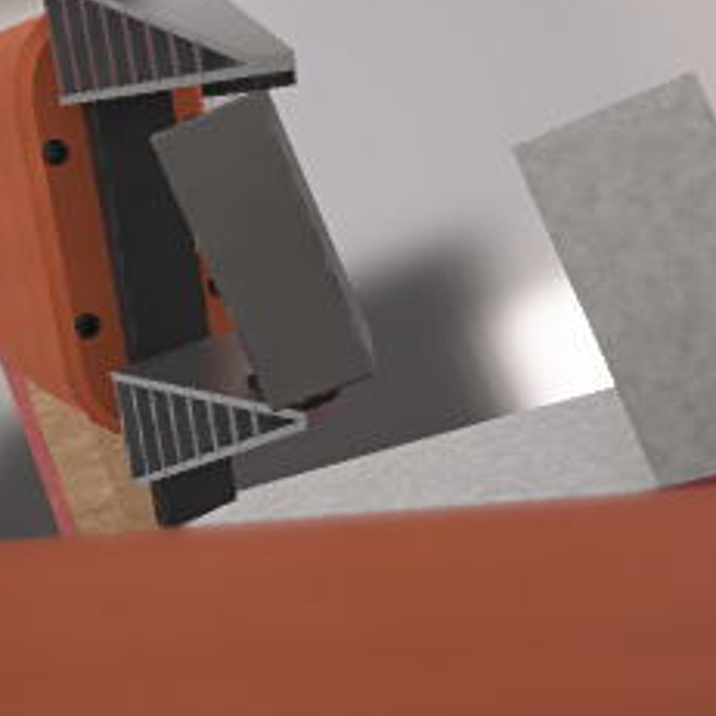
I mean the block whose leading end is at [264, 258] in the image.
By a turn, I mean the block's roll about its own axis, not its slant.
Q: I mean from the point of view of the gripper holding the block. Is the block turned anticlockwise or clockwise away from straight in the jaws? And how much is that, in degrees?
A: 15 degrees clockwise

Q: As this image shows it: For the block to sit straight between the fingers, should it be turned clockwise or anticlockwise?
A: clockwise
